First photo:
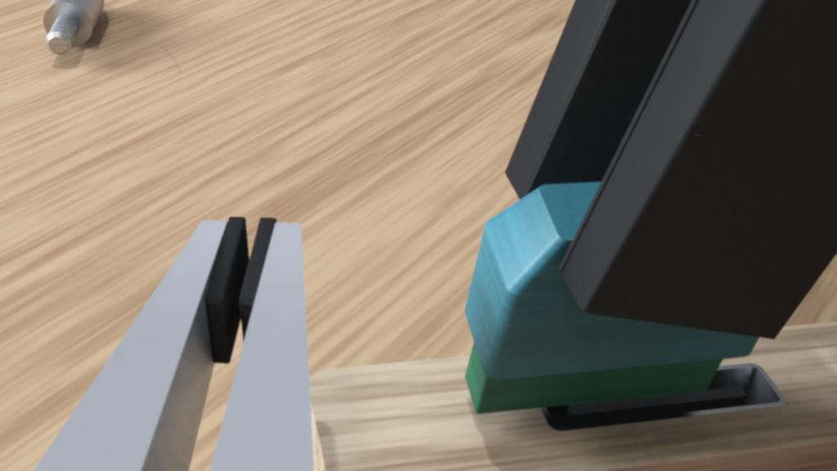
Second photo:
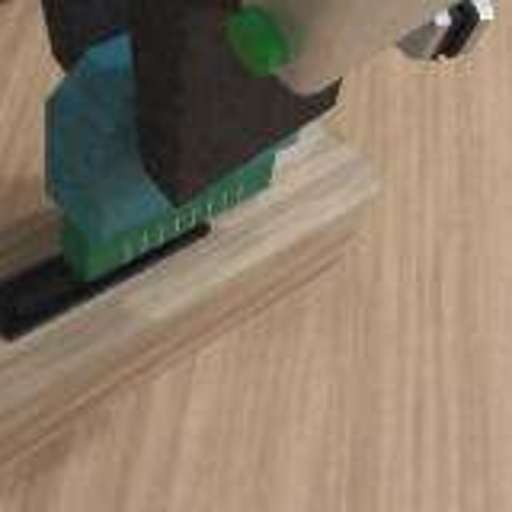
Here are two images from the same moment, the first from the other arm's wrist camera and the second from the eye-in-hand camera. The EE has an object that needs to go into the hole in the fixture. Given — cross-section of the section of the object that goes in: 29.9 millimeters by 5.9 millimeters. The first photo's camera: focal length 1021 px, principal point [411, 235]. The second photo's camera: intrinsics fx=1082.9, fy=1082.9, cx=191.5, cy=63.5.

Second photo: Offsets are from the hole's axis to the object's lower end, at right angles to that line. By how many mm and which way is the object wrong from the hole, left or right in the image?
7.2 mm right
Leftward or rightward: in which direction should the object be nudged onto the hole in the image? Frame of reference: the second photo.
Leftward
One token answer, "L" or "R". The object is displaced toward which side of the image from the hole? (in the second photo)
R
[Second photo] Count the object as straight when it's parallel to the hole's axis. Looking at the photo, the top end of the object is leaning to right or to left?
left
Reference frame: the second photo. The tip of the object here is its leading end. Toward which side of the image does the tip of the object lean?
Right
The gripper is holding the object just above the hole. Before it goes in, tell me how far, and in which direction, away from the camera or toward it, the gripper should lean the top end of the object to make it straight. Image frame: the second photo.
6.6 degrees, toward the camera
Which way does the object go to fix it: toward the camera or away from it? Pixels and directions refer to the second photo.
Toward the camera, 7.4 mm.
